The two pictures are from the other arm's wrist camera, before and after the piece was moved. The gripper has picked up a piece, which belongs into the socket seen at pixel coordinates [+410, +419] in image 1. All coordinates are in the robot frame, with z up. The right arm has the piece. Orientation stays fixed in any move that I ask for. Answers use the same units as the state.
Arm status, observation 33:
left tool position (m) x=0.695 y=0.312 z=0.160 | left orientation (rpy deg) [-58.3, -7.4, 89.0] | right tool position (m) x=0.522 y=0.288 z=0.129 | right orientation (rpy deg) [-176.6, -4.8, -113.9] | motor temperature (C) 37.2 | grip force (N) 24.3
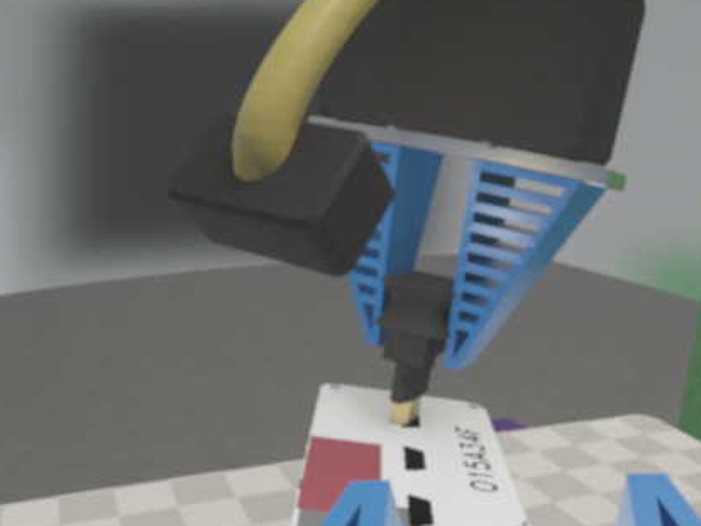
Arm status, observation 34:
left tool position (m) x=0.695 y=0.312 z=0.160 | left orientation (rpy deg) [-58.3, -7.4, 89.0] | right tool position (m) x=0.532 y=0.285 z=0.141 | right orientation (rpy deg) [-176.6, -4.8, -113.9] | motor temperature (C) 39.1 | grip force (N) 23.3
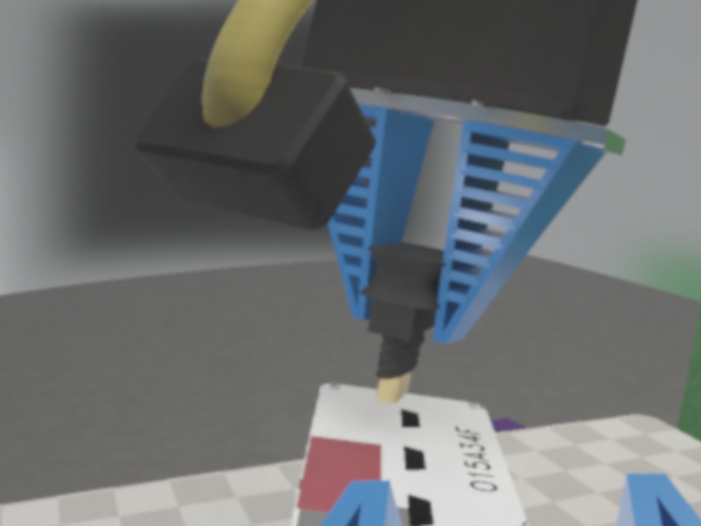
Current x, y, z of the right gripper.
x=0.532 y=0.285 z=0.141
